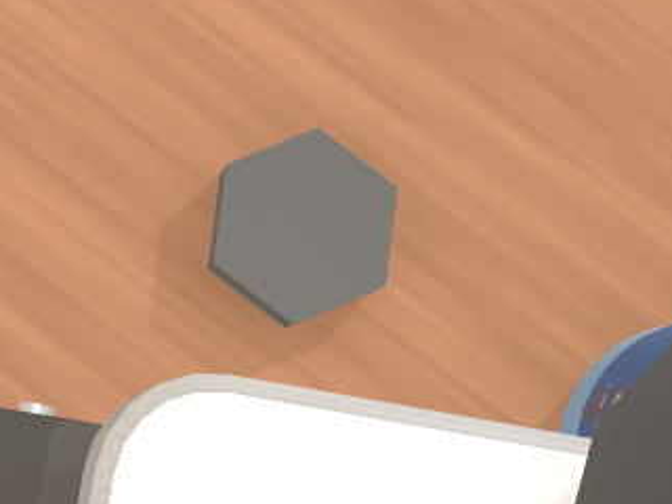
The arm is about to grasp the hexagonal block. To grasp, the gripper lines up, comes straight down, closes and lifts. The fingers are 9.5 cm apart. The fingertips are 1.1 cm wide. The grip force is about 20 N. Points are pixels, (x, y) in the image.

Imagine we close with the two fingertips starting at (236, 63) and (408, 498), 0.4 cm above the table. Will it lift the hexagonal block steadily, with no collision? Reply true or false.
true
